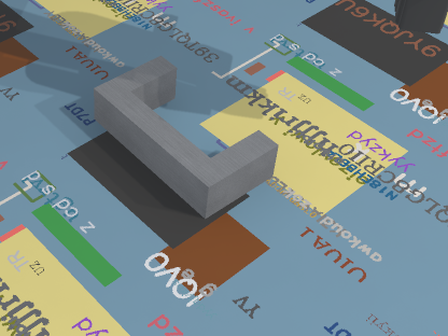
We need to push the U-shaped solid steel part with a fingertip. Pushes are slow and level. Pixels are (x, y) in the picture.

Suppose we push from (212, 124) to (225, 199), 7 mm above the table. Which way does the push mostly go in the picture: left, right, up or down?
down

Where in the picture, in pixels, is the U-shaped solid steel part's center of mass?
(171, 136)

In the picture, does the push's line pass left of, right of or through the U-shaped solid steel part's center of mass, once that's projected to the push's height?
Right of it

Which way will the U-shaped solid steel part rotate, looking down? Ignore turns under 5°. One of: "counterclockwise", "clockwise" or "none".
clockwise
